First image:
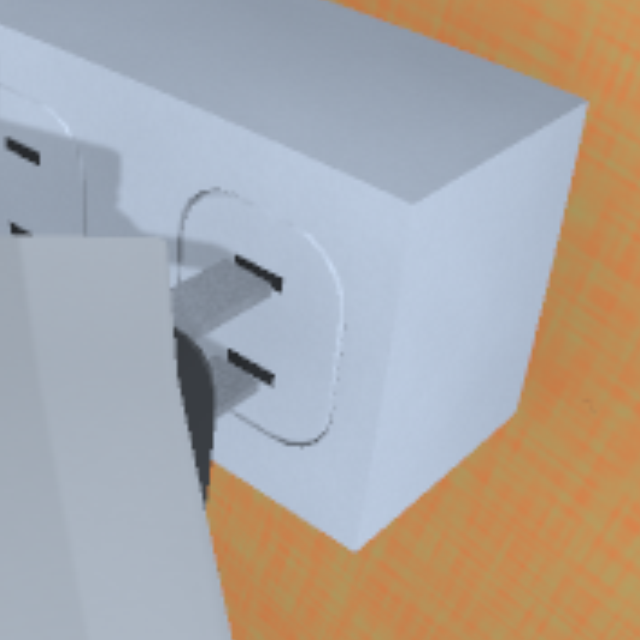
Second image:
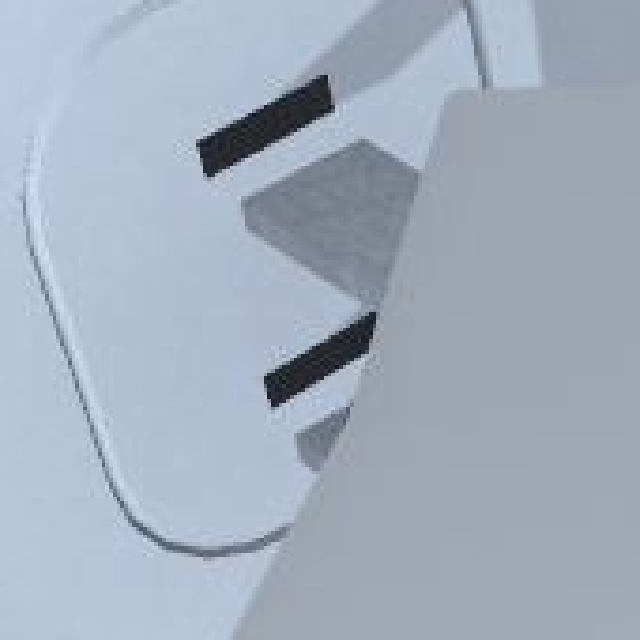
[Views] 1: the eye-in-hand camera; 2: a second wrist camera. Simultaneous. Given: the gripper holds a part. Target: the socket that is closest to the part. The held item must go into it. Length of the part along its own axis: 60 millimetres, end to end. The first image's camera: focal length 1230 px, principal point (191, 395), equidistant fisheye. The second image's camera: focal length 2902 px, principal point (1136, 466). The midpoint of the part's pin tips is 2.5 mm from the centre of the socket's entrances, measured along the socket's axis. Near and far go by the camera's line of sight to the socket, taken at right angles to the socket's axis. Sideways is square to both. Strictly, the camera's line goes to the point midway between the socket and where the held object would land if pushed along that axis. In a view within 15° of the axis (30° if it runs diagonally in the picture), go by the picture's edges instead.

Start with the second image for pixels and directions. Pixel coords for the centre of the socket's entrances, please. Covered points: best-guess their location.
(298, 245)
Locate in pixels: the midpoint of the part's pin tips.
(325, 299)
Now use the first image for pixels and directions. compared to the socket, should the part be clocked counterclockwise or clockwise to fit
counterclockwise
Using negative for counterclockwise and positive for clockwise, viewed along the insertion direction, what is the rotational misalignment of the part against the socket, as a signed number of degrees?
+1.7°
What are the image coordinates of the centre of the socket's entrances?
(254, 321)
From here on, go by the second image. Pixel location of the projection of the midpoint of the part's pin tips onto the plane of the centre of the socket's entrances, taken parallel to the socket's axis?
(290, 277)
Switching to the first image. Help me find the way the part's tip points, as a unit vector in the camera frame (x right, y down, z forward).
[0.69, -0.43, 0.58]
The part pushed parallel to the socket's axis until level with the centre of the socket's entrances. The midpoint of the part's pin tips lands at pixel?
(260, 315)
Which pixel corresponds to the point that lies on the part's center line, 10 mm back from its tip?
(179, 364)
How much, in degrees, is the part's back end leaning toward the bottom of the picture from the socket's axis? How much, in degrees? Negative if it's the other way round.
-0.6
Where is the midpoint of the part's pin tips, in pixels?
(244, 324)
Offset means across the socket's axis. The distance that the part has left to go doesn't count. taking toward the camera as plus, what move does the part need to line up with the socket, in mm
-1 mm
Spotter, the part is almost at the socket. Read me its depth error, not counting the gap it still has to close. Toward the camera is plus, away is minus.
+1 mm
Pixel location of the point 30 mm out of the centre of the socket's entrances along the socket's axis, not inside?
(45, 452)
